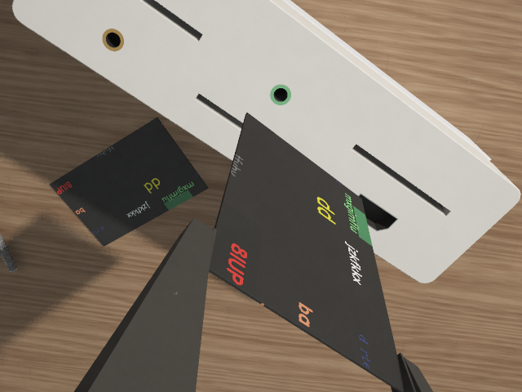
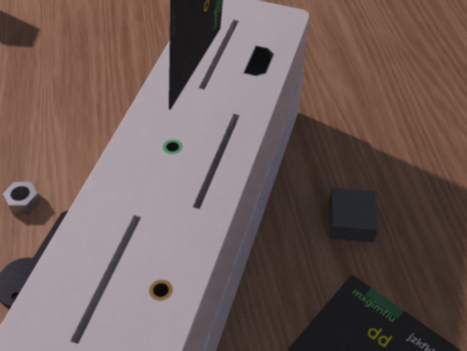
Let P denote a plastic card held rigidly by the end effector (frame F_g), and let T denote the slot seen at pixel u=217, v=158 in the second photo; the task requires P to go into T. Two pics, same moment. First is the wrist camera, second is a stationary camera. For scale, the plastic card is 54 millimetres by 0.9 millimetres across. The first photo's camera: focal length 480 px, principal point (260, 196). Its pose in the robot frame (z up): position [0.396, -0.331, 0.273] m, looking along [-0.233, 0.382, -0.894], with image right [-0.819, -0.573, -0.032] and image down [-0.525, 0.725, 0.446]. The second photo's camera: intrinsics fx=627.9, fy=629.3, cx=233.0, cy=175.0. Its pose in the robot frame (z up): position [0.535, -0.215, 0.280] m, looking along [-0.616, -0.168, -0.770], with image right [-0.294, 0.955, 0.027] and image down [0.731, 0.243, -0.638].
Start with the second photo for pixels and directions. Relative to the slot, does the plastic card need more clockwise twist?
No.
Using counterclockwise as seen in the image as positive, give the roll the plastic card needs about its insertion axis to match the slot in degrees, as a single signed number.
2.8
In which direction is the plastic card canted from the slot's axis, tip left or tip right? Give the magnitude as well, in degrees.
Left, 3.7°
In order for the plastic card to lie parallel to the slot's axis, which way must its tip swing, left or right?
Right
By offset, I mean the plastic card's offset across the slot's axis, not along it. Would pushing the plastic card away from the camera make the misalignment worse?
Yes
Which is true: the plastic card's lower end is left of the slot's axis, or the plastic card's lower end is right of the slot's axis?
Left
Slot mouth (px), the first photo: (252, 133)
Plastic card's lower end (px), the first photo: (305, 157)
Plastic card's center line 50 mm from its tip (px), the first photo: (308, 236)
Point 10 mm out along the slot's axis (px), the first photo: (251, 141)
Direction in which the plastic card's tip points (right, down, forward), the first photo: [0.07, -0.50, 0.87]
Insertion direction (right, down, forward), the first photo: [0.03, -0.45, 0.89]
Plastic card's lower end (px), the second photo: (196, 66)
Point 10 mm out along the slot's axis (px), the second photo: (218, 142)
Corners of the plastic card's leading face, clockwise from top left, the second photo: (217, 30), (219, 31), (172, 108), (169, 107)
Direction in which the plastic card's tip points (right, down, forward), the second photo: [-0.09, 0.62, 0.78]
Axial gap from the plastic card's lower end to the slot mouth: 3.4 cm
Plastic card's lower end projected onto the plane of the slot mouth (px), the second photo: (197, 125)
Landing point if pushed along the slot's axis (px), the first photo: (301, 127)
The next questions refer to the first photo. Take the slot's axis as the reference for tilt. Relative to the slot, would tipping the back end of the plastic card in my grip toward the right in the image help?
Yes
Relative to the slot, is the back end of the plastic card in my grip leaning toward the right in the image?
No
